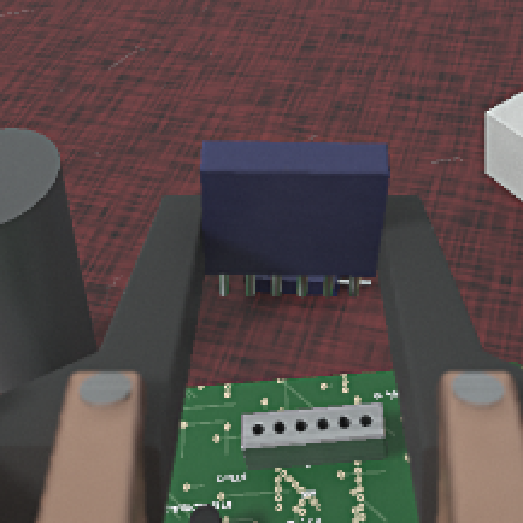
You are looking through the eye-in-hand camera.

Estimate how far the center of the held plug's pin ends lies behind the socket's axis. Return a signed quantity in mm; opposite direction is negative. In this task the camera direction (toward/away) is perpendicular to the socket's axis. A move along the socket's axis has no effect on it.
0.0
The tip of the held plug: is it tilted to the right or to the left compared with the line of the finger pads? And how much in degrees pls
left, 2°
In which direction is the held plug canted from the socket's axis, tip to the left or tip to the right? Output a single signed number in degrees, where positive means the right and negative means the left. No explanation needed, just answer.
-7
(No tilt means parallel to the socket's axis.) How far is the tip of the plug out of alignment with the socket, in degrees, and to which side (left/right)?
7 degrees, left
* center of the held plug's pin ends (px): (289, 292)
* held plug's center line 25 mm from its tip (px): (294, 178)
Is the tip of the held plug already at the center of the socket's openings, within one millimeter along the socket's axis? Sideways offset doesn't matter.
no
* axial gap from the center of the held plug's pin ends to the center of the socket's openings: 39.6 mm
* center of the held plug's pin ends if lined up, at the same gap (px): (289, 292)
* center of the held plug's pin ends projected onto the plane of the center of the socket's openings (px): (312, 424)
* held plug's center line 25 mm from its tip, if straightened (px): (269, 180)
